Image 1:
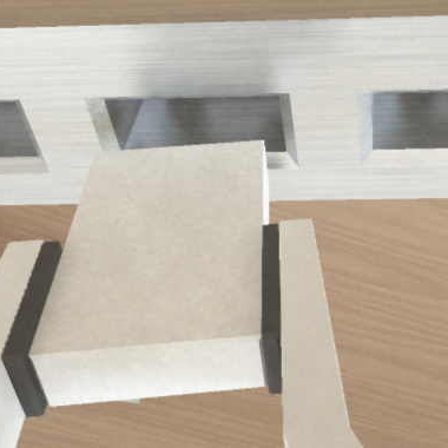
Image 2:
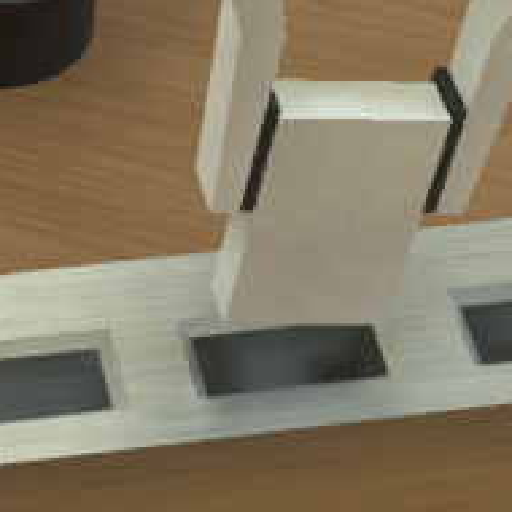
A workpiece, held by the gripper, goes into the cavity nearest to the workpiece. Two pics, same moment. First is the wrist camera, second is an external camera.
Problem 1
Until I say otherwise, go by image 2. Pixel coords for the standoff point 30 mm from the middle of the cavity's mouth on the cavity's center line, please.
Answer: [318, 204]
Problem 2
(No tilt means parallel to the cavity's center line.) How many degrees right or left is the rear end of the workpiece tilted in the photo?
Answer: 4° right.
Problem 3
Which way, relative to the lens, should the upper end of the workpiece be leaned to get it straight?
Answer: Toward the lens
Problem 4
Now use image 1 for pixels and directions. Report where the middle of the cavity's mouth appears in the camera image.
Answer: [195, 134]
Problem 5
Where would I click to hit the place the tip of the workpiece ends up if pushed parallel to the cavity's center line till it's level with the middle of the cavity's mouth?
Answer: [194, 132]
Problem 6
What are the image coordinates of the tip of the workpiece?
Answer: [184, 167]
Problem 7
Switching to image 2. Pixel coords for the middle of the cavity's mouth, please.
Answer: [291, 347]
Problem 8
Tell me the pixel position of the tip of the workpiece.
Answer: [297, 308]
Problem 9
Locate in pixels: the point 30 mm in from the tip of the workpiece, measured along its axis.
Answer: [345, 142]
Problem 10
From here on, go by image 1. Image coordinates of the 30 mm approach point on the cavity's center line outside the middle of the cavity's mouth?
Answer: [151, 287]
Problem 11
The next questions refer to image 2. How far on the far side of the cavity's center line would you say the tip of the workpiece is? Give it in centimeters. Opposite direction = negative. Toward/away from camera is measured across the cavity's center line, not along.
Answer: 0.0
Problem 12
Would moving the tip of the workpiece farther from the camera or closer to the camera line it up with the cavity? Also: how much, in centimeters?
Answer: 0.0 cm
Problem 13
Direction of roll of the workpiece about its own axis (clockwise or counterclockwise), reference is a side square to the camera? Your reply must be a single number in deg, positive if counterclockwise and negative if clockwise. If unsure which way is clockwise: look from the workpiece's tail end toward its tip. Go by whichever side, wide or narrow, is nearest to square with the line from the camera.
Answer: 24
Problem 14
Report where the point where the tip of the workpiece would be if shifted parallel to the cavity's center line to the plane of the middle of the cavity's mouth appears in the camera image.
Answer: [290, 344]
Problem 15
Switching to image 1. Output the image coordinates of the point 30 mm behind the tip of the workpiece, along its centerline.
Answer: [161, 320]
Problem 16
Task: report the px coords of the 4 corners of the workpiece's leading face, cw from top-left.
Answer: [99, 152], [261, 141], [265, 181], [109, 193]
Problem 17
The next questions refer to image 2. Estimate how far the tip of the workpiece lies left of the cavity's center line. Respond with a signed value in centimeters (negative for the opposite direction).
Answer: 0.0
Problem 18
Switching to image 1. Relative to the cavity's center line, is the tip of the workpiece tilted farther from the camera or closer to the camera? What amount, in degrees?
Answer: Farther, 8 degrees
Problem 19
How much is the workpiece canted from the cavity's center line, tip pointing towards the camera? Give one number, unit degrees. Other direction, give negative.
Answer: -8
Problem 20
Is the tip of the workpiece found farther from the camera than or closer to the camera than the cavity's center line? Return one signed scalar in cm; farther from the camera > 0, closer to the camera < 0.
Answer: 0.0
